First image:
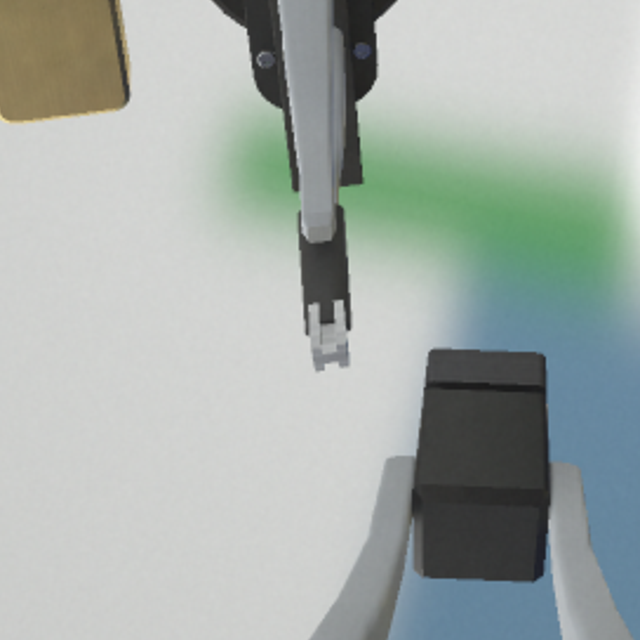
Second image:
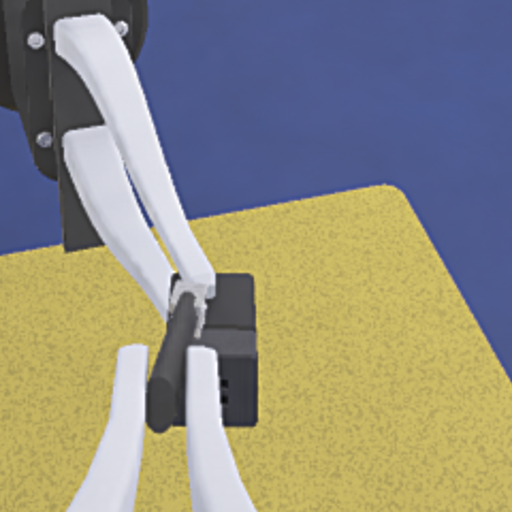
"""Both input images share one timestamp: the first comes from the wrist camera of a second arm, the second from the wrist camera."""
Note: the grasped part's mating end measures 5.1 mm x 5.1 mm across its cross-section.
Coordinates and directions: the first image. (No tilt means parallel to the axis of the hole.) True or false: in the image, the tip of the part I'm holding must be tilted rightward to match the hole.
False
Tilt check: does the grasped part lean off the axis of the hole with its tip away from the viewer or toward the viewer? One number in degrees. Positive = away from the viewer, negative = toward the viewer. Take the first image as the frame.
+4
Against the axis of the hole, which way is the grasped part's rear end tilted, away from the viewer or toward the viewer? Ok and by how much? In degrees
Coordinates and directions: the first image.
4° toward
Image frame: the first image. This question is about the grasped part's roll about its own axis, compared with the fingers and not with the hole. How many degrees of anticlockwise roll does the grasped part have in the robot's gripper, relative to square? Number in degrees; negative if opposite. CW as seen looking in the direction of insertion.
-1
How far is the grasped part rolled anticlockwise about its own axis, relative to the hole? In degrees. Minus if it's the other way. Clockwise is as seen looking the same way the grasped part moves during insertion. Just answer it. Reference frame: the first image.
-3
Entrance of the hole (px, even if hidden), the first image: (485,391)
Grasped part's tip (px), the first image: (330,358)
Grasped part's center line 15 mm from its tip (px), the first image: (325,282)
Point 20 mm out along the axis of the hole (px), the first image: (489,297)
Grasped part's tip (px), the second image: (191,296)
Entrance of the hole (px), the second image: (211,392)
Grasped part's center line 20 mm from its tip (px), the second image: (172,359)
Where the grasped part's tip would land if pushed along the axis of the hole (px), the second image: (192,286)
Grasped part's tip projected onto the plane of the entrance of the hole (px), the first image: (327,370)
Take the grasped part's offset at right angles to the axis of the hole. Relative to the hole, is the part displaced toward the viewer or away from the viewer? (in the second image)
Toward the viewer
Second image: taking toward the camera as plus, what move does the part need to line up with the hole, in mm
-22.2 mm
